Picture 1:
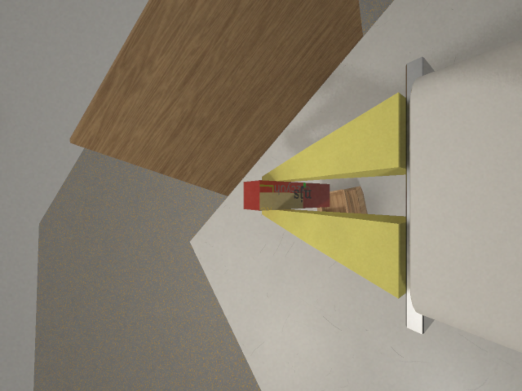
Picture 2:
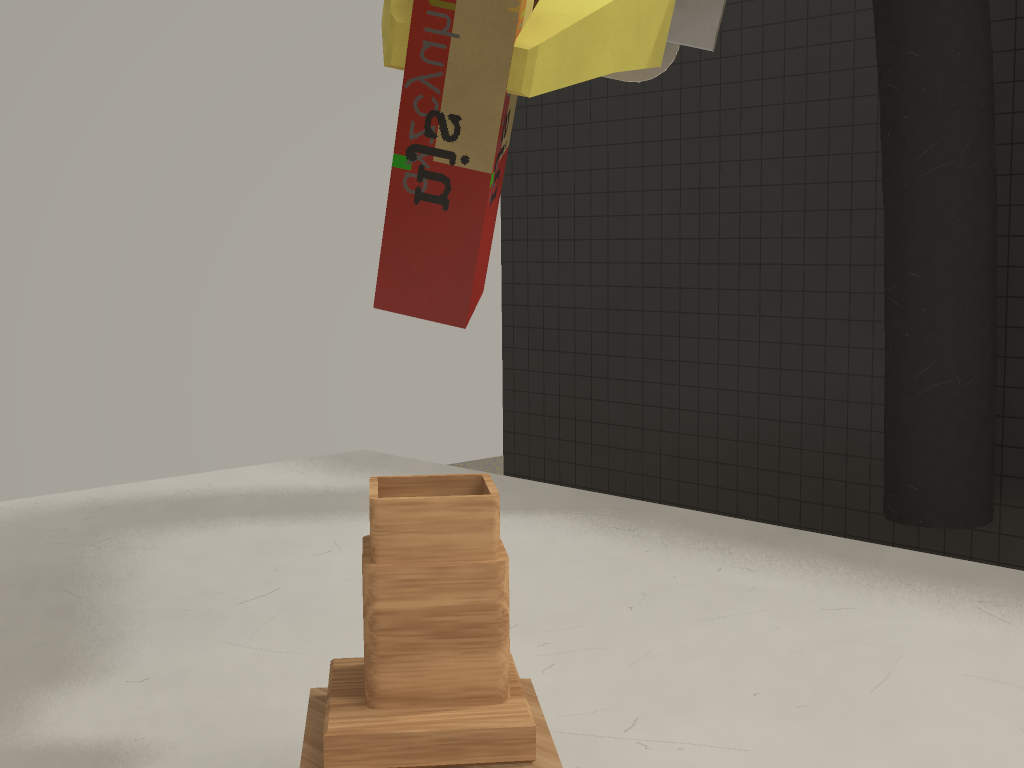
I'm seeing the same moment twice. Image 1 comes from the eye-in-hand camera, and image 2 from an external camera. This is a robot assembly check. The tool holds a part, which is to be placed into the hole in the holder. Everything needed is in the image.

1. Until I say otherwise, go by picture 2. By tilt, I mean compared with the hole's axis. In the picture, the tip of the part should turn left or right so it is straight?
right
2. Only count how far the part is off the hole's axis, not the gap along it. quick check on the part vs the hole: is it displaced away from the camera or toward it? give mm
toward the camera, 1.8 mm
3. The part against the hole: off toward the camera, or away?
toward the camera
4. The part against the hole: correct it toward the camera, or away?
away
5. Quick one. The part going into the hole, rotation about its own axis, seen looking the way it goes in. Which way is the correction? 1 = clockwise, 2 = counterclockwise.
2
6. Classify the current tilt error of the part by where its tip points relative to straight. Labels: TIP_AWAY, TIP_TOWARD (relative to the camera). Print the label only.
TIP_AWAY
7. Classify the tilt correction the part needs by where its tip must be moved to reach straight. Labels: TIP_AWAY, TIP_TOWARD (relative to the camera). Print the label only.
TIP_TOWARD
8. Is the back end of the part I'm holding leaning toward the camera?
Yes.
